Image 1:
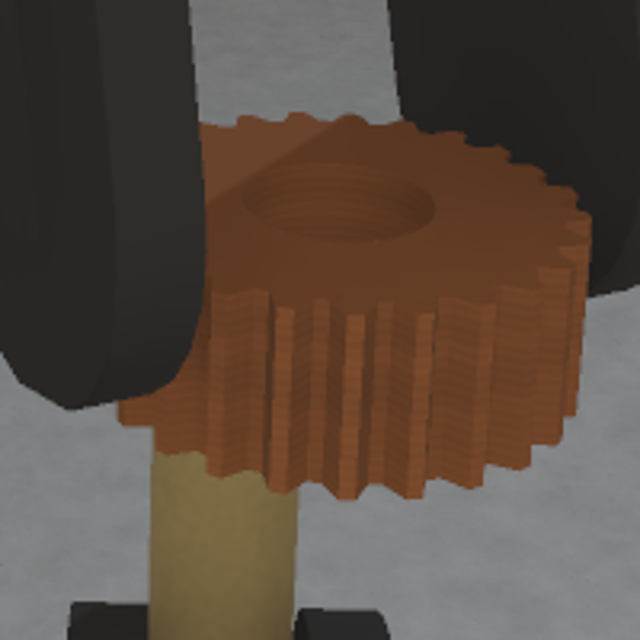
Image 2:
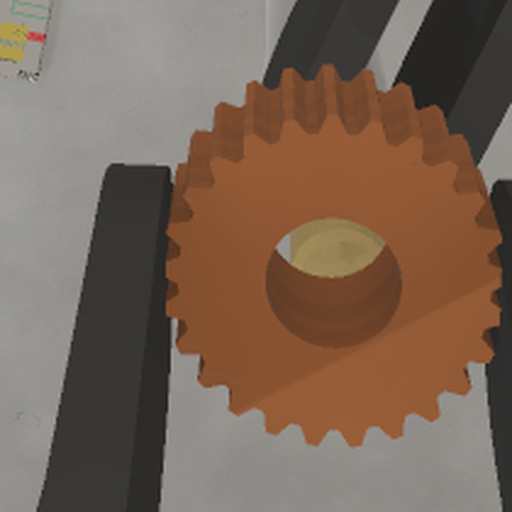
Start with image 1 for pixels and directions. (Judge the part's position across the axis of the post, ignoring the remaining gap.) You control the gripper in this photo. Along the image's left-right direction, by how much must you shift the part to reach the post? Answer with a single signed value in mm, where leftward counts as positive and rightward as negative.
+5.5 mm
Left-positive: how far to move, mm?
5.5 mm
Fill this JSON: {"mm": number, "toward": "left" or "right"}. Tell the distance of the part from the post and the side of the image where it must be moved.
{"mm": 5.5, "toward": "left"}
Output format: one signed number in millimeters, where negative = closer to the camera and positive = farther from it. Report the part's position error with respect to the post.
-6.5
